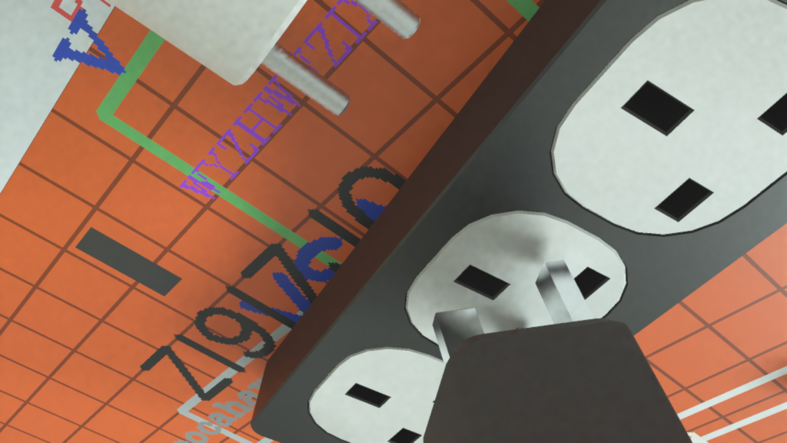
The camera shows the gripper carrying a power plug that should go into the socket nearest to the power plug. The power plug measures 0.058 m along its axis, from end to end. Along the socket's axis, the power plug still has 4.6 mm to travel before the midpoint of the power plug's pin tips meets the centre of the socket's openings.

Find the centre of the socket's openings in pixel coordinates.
[512, 297]
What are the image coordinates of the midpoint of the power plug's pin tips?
[488, 309]
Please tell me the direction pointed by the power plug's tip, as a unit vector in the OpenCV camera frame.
[-0.22, -0.71, 0.66]
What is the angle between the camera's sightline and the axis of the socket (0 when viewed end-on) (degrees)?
48°
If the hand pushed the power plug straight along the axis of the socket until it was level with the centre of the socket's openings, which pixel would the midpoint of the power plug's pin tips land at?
[487, 292]
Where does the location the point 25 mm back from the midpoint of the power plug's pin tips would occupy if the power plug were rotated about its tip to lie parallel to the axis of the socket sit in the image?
[495, 422]
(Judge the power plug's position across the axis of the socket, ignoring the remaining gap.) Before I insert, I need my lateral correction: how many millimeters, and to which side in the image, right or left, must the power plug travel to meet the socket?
5 mm, right
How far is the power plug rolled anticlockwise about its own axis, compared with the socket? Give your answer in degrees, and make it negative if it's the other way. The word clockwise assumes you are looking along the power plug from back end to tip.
25
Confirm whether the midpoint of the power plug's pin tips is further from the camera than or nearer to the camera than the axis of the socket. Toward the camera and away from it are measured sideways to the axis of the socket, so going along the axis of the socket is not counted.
nearer
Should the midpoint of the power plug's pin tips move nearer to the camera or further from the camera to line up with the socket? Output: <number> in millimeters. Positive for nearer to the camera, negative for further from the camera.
-2
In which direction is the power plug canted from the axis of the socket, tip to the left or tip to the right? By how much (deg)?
left, 15°
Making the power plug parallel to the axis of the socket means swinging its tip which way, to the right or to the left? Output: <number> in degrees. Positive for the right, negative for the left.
15
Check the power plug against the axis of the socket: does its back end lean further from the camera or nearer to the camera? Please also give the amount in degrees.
further, 10°
